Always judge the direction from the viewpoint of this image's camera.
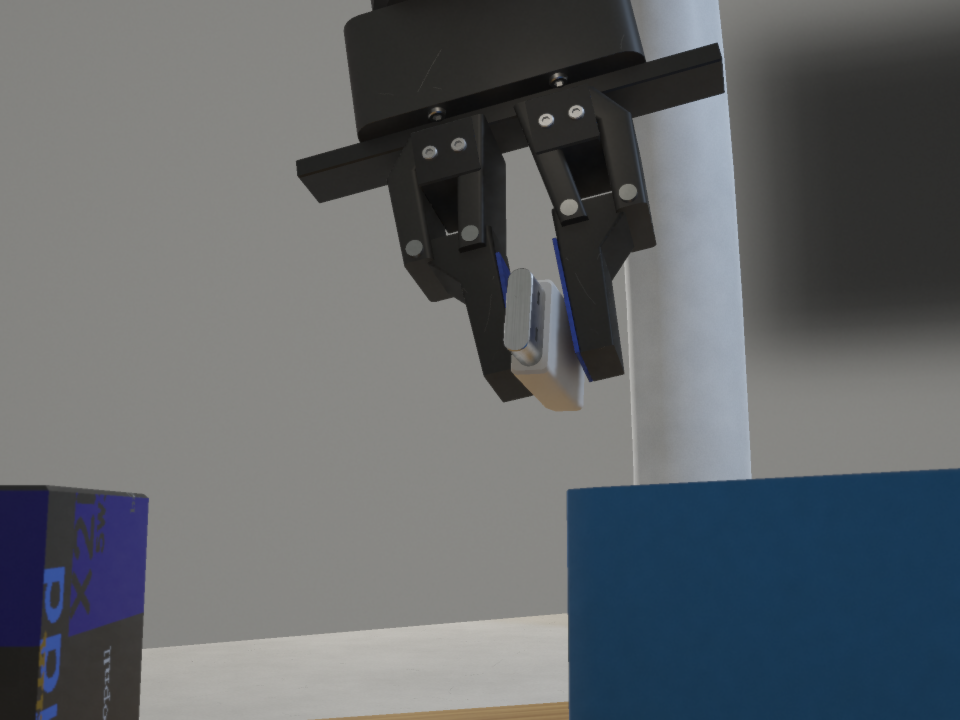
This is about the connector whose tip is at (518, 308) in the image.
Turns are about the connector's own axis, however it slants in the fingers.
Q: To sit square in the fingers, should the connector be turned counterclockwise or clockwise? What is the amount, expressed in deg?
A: counterclockwise, 13 deg
